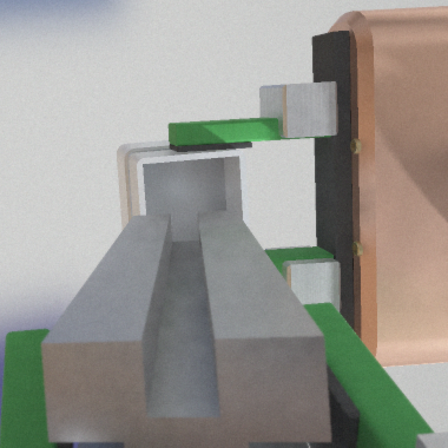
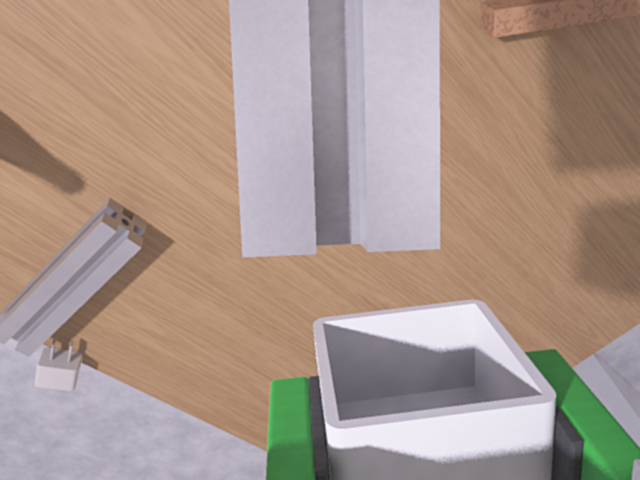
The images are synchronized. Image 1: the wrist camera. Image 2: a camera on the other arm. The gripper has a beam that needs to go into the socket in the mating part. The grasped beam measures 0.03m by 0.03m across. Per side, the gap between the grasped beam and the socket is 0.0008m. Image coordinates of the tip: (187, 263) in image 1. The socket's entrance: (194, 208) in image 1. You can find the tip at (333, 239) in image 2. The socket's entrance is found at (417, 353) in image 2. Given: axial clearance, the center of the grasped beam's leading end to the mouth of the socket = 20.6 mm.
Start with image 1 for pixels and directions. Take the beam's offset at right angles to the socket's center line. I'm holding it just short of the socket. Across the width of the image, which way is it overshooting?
To the left.
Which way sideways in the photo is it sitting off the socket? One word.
left
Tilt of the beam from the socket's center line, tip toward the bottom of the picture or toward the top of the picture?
down
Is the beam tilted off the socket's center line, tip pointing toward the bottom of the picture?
yes
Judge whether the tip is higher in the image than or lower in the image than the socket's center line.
lower
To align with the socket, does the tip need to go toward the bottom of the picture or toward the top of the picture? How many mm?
13 mm up
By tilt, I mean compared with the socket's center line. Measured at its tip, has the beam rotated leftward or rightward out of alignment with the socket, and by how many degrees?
Rightward, 12°
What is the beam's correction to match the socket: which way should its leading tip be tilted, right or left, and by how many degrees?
Left, 12 degrees
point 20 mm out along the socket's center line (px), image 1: (209, 218)
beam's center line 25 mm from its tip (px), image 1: (187, 280)
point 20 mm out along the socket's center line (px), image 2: (413, 249)
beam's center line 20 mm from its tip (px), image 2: (330, 124)
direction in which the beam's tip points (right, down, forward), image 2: [0.03, 0.99, 0.14]
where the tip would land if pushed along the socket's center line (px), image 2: (343, 340)
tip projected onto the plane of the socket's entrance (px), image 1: (174, 247)
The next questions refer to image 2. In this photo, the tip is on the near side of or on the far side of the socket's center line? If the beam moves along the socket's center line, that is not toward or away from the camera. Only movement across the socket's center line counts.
far side
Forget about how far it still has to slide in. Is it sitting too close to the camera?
No
